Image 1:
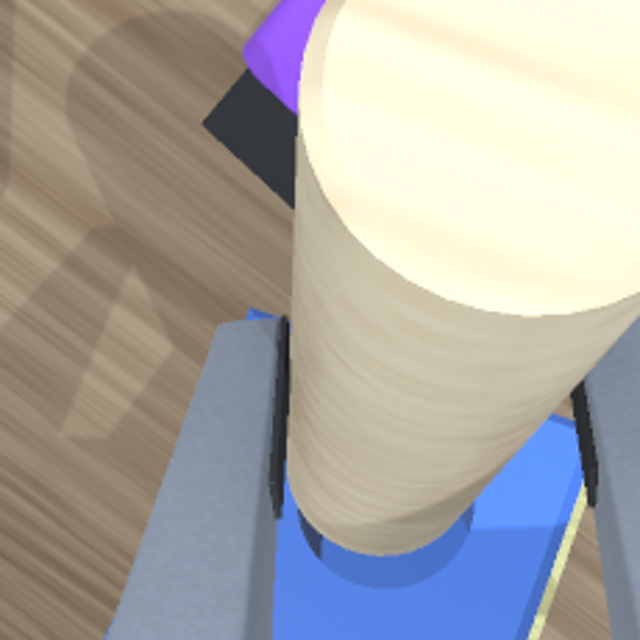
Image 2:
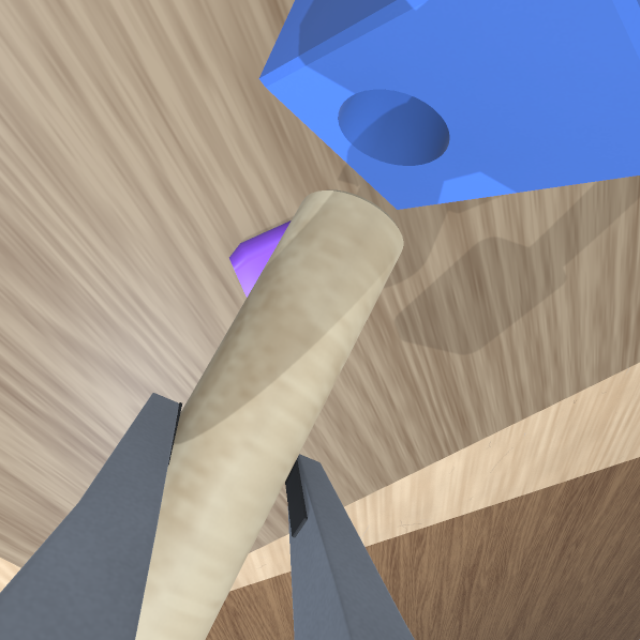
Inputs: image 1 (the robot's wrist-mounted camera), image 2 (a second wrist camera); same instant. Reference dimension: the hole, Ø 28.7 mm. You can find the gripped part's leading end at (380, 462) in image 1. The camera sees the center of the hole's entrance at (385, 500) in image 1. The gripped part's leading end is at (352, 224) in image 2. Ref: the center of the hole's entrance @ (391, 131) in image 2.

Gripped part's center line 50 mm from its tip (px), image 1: (416, 372)
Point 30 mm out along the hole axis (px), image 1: (376, 452)
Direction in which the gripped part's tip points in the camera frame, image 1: [-0.04, 0.26, 0.96]
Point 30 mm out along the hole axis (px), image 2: (349, 235)
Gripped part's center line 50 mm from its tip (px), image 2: (255, 403)
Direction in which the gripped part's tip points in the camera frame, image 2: [0.48, -0.85, 0.23]
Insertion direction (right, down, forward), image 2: [0.39, -0.91, 0.14]
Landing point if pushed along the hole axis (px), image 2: (391, 128)
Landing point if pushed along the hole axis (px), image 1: (388, 504)

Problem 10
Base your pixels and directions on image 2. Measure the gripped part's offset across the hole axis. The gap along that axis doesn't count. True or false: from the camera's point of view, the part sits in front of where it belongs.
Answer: True

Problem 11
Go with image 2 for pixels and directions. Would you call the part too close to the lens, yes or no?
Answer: Yes

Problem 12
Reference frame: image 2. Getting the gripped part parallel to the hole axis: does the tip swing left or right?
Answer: Left

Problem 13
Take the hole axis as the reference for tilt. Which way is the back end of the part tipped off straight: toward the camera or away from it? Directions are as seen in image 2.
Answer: The back end is tipped toward the camera.

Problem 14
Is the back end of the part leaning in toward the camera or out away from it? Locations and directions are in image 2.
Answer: toward

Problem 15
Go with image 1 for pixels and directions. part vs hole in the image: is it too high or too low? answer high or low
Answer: low

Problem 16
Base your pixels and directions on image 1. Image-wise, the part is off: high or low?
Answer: Low
